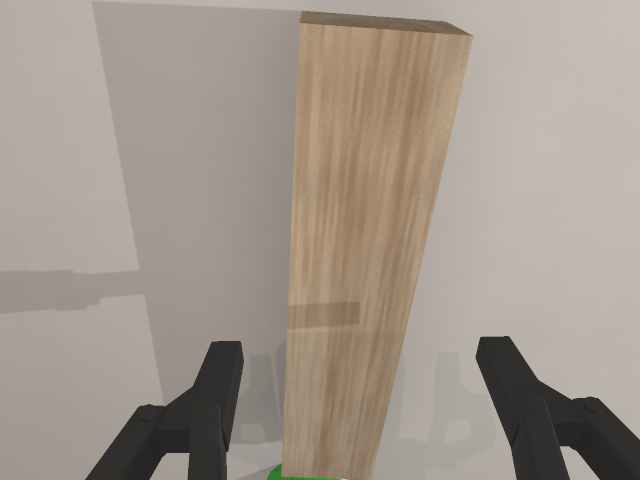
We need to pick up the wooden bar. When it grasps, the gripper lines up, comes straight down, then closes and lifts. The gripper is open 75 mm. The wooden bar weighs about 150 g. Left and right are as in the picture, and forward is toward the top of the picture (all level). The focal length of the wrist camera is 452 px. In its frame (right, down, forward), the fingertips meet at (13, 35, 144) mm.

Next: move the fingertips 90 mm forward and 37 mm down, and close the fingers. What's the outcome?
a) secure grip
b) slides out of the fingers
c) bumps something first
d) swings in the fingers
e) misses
a

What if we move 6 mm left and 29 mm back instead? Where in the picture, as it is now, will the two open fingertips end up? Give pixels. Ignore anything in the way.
(233, 410) and (445, 406)
